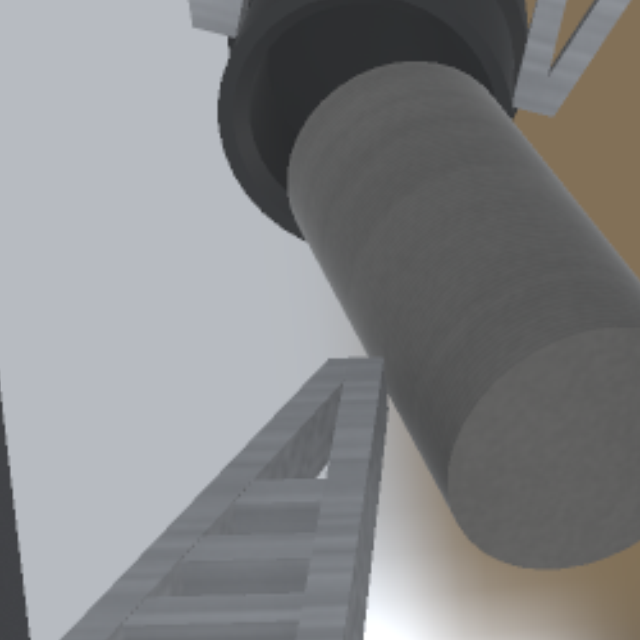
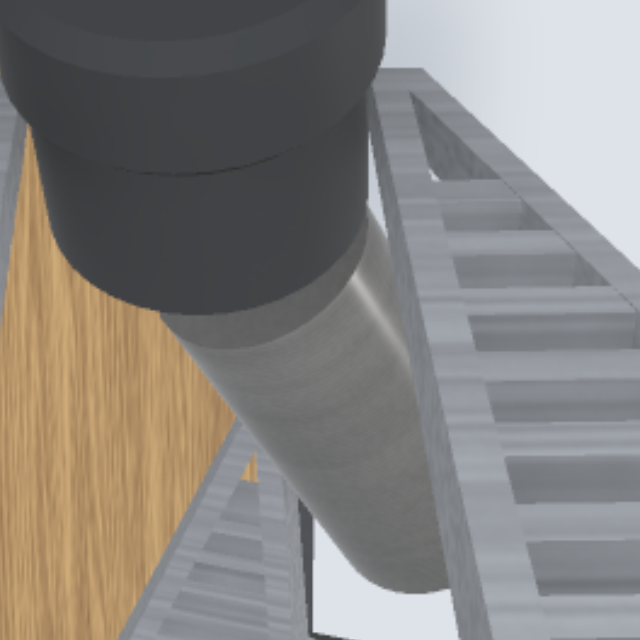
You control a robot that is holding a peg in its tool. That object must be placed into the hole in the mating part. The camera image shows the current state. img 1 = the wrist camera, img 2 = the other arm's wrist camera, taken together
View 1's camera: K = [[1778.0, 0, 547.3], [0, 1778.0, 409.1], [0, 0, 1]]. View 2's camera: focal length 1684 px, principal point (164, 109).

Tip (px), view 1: (401, 170)
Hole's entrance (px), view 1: (365, 123)
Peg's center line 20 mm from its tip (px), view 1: (473, 280)
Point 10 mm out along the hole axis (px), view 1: (357, 165)
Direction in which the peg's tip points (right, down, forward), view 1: [-0.36, -0.55, 0.75]
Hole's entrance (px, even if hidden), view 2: (207, 190)
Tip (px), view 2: (257, 250)
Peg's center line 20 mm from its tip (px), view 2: (340, 372)
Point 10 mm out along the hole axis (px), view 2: (214, 266)
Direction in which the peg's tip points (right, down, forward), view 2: [-0.44, -0.65, -0.62]
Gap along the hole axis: 8.5 mm
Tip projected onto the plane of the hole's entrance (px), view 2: (252, 185)
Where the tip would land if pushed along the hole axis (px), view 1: (406, 134)
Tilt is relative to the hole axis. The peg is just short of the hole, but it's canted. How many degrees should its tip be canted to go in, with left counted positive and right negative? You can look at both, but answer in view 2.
-21.0°
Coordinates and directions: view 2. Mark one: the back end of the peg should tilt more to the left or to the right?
left
